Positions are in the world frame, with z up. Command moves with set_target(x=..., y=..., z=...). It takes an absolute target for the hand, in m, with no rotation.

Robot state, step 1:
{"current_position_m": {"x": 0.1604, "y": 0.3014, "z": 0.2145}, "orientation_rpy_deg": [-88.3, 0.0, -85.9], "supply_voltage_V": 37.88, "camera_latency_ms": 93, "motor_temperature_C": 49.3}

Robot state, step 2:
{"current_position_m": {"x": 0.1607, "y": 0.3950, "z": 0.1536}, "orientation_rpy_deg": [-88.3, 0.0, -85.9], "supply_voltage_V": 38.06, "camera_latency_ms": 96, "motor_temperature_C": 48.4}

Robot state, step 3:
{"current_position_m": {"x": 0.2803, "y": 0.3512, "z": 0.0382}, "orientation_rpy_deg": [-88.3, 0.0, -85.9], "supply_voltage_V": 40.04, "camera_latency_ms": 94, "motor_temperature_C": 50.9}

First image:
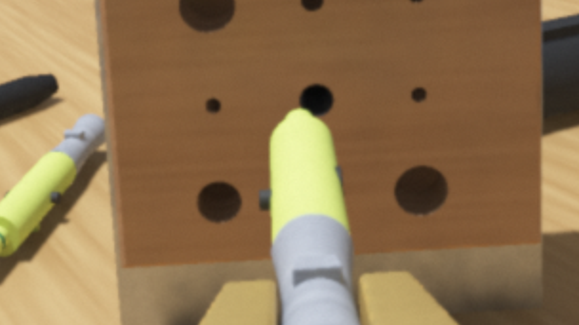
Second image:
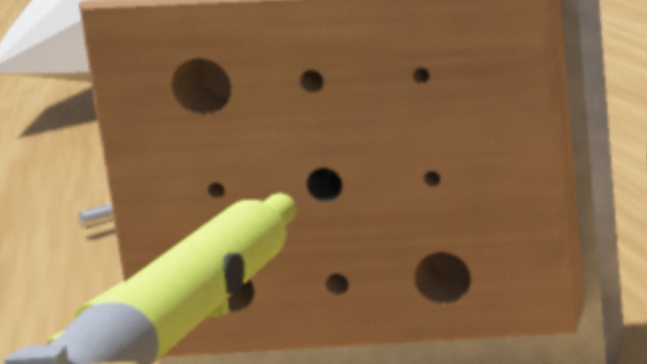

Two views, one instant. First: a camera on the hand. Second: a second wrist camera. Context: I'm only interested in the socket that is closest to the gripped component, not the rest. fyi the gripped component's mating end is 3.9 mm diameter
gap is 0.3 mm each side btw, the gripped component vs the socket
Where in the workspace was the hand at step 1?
{"x": 0.1604, "y": 0.3014, "z": 0.2145}
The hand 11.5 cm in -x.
set_target(x=0.1653, y=0.3512, z=0.0382)
